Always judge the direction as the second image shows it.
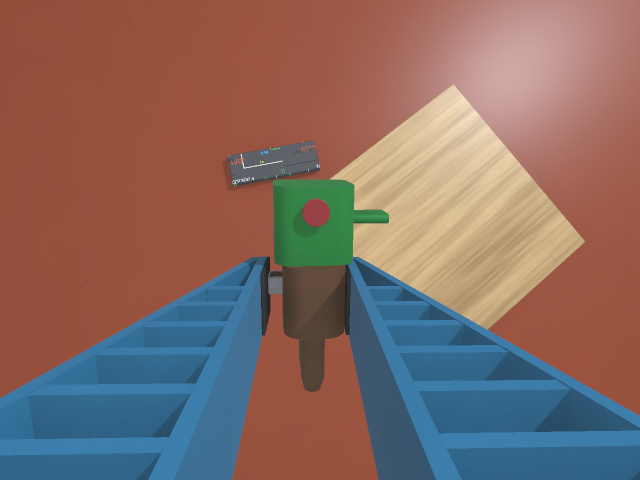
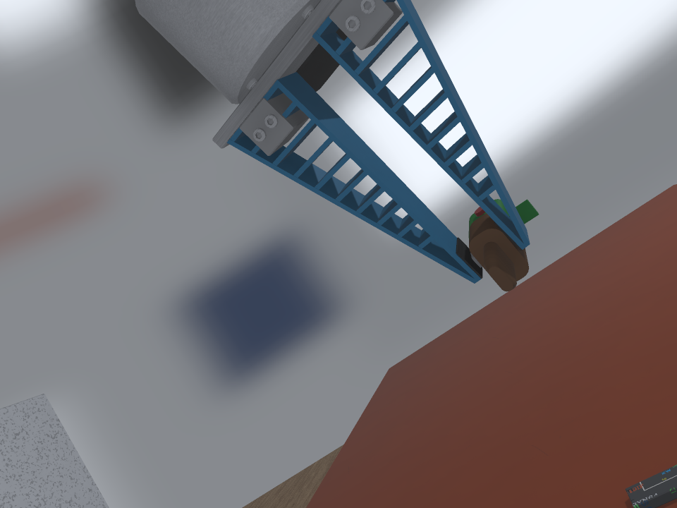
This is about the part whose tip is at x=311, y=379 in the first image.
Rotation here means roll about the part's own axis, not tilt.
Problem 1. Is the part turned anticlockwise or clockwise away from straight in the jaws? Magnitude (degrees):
Clockwise, 4°
